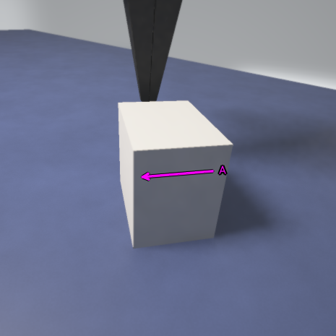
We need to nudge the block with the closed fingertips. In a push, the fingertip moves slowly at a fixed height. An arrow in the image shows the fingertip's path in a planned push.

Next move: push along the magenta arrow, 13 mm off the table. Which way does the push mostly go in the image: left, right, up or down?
left

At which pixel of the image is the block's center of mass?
[163, 166]

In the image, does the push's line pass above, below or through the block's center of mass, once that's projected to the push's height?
Above it

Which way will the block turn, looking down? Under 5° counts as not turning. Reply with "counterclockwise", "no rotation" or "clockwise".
counterclockwise
